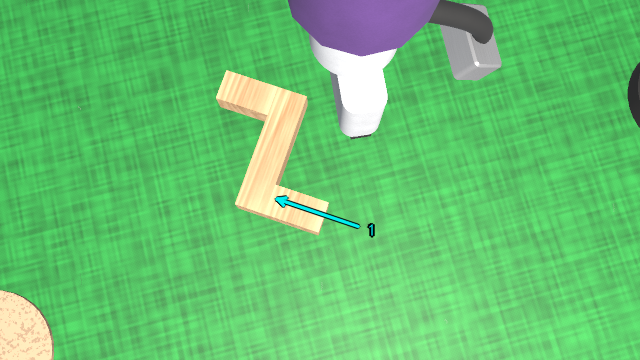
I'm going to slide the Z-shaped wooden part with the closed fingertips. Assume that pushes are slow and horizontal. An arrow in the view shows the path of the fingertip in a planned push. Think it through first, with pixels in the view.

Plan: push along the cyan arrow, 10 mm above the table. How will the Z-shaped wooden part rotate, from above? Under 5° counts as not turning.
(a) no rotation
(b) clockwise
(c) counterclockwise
Center of mass: (272, 152)
Path: (358, 226) to (277, 199)
Looking along the push, its line passes 32 mm left of the center of mass.
Pushing on the left turns it clockwise.
Answer: b
